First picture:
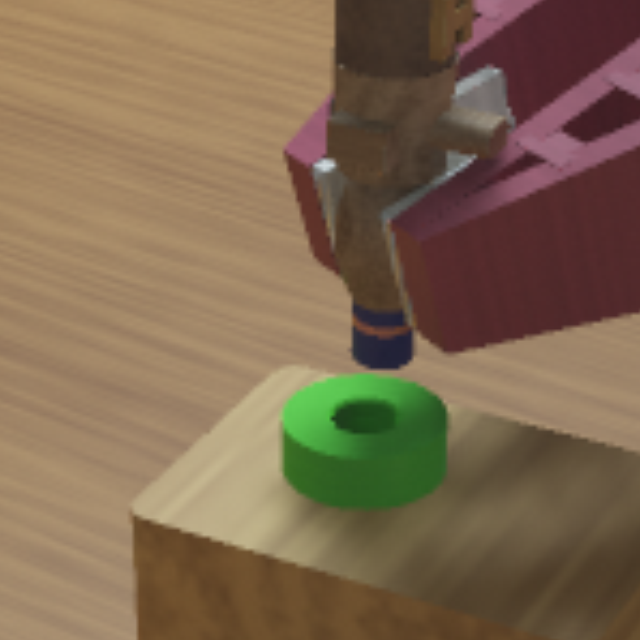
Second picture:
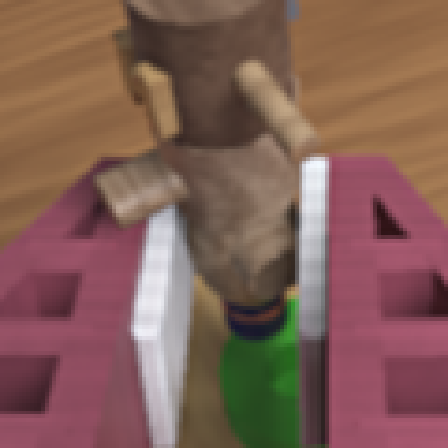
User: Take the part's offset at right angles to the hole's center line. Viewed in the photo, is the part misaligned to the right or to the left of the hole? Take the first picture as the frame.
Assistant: Right
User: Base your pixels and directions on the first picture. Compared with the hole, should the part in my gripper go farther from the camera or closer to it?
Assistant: It should go farther from the camera.
